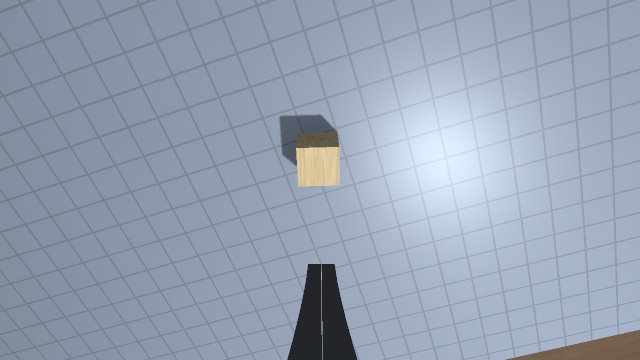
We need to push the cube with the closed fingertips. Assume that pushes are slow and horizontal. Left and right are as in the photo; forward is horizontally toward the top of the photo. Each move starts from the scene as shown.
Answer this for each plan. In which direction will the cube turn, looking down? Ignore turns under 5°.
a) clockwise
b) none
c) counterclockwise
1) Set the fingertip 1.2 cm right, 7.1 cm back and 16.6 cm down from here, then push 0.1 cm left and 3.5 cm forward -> c
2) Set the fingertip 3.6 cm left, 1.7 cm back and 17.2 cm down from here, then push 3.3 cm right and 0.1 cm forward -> a
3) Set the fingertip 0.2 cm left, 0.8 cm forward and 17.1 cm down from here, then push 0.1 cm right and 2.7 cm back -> b
